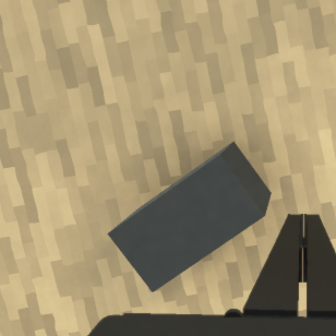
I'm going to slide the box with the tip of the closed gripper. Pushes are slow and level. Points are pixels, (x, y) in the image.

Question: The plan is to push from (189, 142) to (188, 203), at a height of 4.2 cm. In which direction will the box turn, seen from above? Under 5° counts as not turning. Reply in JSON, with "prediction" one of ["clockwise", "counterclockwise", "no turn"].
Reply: {"prediction": "clockwise"}
